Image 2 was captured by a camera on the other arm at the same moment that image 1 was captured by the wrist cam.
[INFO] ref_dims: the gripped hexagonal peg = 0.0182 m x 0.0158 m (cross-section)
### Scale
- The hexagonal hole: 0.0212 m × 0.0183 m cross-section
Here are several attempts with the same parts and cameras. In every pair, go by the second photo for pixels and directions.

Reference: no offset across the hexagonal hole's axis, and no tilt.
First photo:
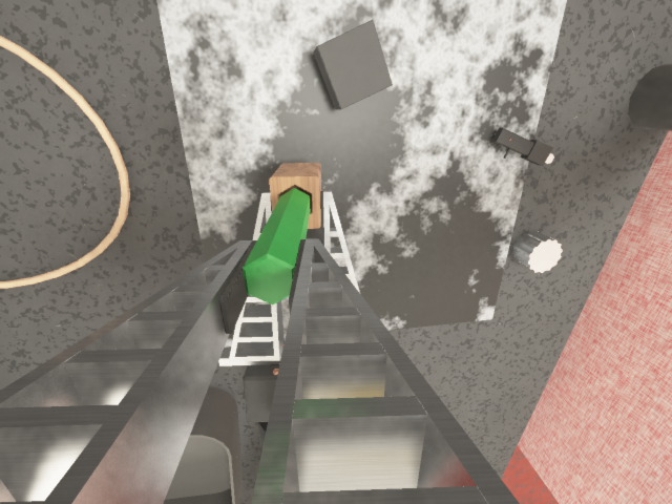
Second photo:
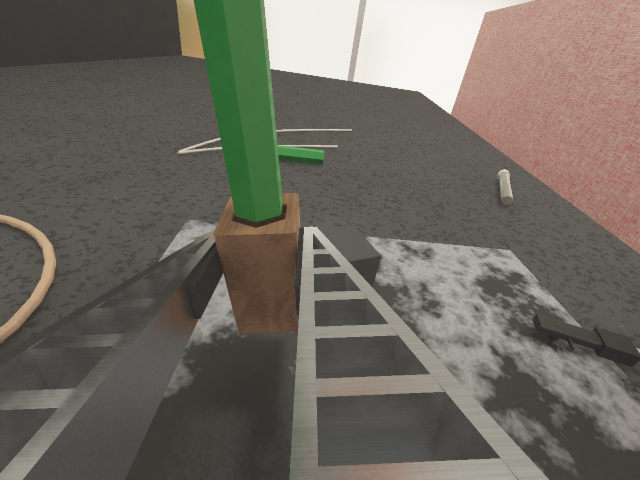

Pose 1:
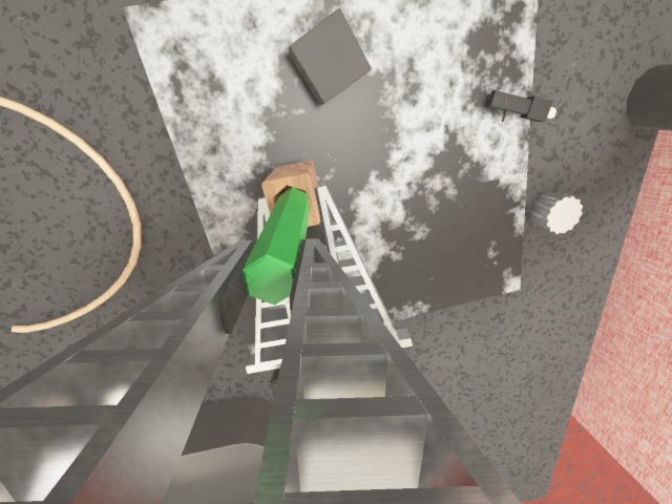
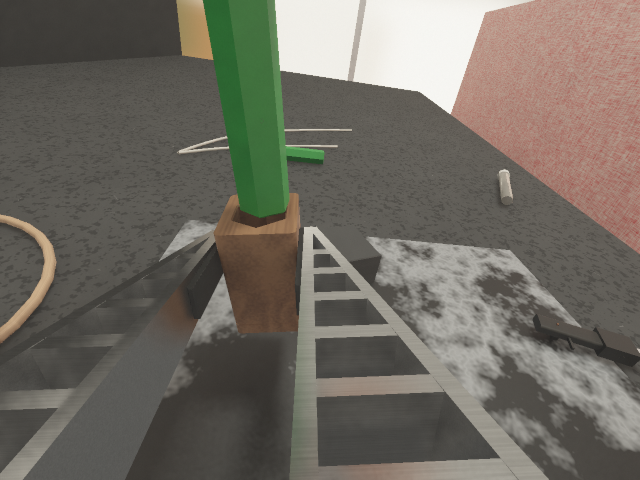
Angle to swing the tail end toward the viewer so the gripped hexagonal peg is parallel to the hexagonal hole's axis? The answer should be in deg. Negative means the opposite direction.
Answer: -1
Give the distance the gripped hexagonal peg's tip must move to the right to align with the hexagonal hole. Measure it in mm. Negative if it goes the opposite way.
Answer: -2.2
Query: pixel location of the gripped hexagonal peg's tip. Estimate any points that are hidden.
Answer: [265, 206]
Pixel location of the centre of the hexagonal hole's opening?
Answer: [260, 211]

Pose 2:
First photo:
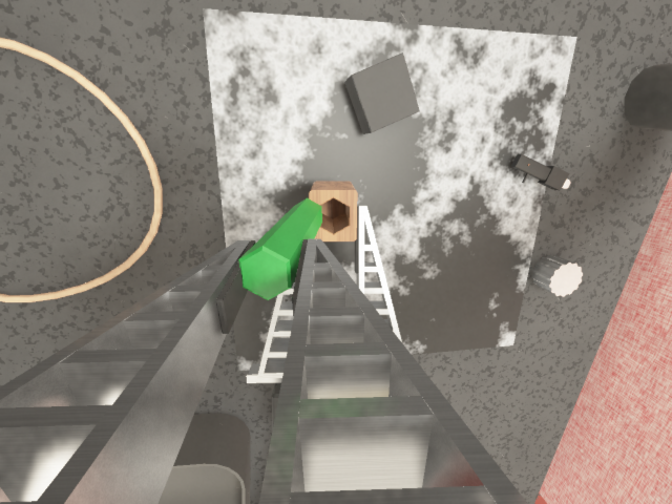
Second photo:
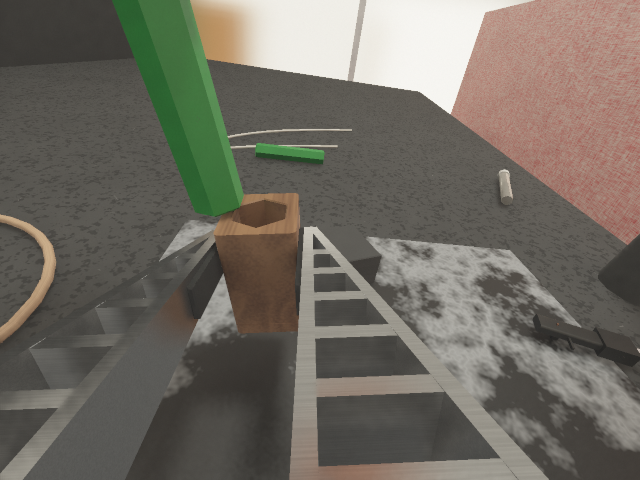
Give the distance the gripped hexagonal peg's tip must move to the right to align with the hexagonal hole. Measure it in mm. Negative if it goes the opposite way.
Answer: 13.2
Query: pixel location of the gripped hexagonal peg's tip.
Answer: [221, 205]
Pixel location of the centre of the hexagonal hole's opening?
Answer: [260, 211]

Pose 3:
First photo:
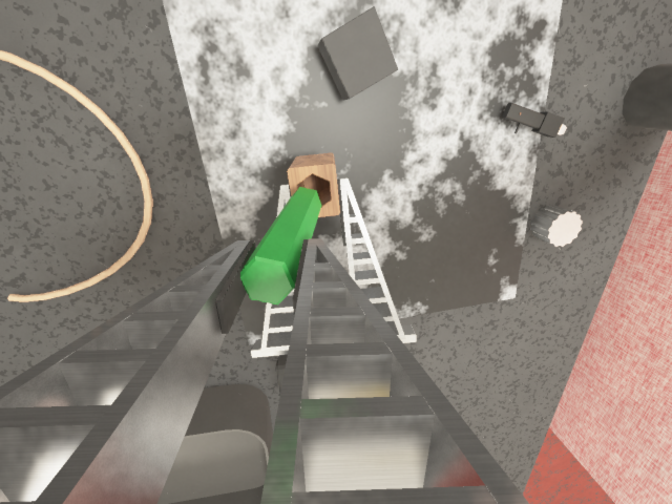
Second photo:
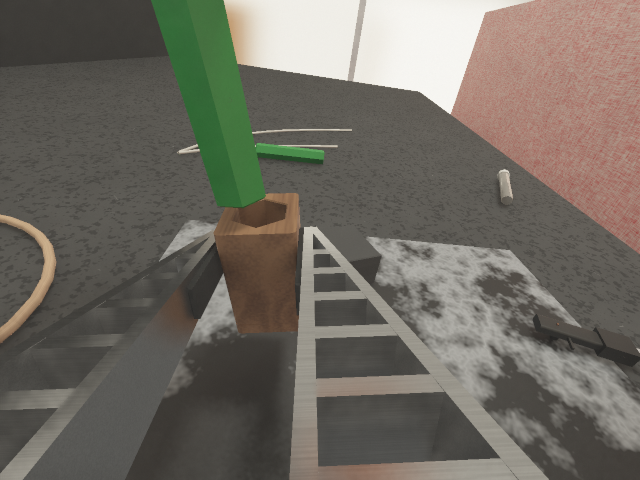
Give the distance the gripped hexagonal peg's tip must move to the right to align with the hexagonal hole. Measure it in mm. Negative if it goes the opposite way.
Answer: 5.4
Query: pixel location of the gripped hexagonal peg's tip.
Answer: [242, 197]
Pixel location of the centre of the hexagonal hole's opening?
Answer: [260, 211]

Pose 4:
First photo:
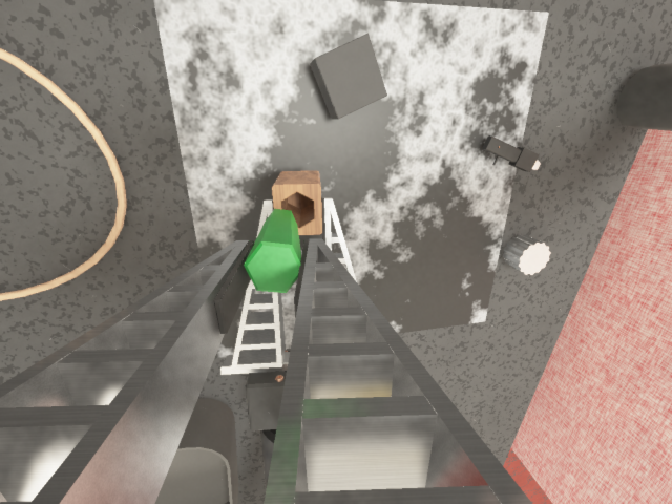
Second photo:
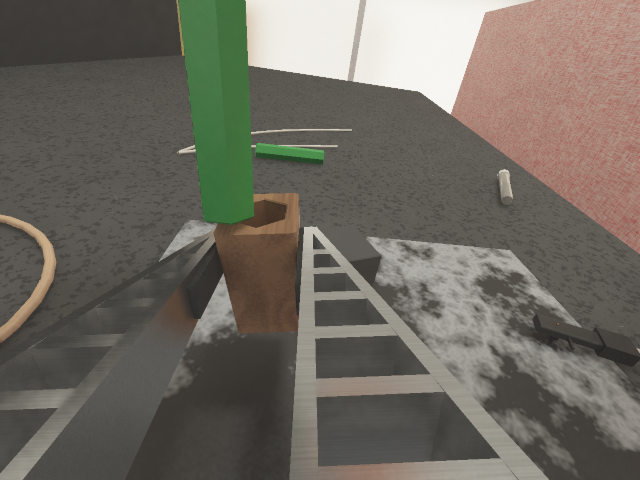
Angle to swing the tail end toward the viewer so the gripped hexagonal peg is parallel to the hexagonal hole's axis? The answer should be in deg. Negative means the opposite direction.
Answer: 7
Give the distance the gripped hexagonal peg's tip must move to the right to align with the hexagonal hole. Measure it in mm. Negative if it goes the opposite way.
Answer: 11.0
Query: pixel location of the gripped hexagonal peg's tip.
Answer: [228, 216]
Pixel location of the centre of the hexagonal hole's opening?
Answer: [260, 211]

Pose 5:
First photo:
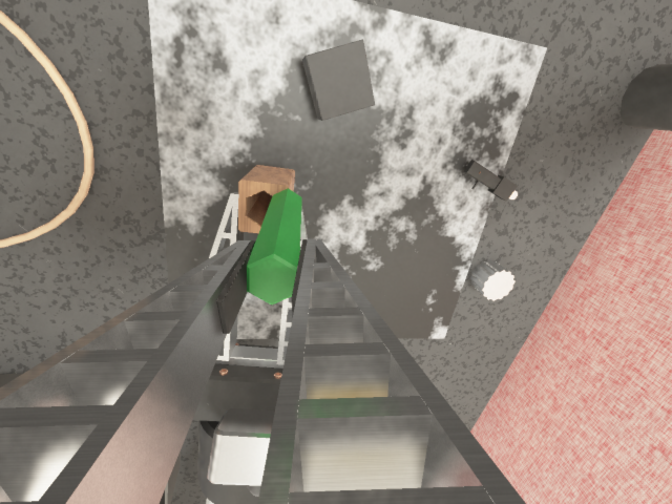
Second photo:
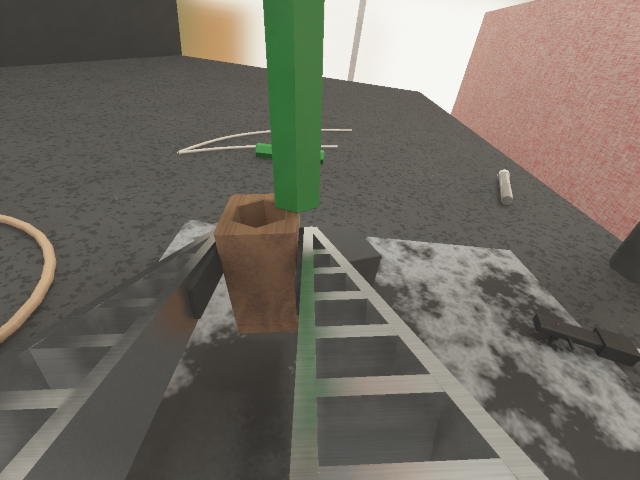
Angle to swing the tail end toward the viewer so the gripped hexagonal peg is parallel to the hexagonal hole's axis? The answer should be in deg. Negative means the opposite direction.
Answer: 1
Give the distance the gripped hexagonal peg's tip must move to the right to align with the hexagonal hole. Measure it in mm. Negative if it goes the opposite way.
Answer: -13.8
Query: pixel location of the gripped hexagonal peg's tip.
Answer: [297, 203]
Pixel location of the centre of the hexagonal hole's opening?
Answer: [260, 211]
